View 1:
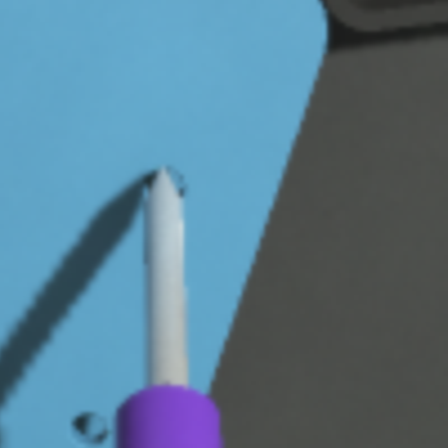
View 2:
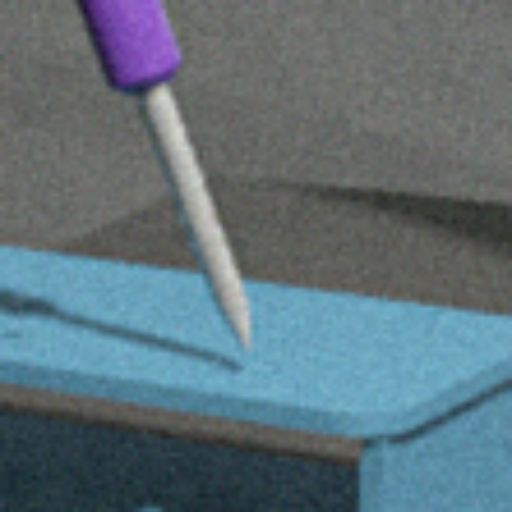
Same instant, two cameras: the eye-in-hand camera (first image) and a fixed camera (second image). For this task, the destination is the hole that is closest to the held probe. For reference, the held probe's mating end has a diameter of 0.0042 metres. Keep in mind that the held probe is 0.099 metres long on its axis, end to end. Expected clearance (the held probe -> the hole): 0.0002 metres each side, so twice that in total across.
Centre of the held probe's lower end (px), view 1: [162, 169]
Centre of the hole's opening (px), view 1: [163, 188]
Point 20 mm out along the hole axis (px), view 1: [158, 243]
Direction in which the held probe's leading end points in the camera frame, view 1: [0.01, -0.81, 0.58]
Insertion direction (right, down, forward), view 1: [0.06, -0.54, 0.84]
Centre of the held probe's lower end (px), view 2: [248, 349]
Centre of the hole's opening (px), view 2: [224, 367]
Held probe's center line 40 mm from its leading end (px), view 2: [141, 66]
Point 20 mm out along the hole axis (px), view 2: [228, 219]
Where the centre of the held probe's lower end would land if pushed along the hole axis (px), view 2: [247, 369]
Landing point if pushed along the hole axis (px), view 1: [162, 162]
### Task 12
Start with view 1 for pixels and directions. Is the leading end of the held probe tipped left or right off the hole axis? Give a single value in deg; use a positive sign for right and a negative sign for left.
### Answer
-4.2
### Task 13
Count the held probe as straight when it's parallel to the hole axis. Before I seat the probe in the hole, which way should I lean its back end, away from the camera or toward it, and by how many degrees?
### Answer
Toward the camera, by 21.6 degrees.
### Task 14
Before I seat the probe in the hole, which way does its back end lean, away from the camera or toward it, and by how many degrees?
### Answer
Away from the camera, by 21.6 degrees.
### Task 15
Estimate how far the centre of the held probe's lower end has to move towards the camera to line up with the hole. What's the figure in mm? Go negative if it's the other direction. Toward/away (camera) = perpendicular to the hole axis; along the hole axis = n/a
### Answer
-3
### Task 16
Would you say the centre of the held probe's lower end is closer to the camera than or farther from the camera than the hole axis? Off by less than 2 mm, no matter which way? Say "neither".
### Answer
Closer
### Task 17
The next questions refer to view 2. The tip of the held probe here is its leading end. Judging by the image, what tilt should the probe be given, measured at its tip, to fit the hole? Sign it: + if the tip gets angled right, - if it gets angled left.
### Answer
-21.9°
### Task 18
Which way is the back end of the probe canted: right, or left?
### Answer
It's canted left.
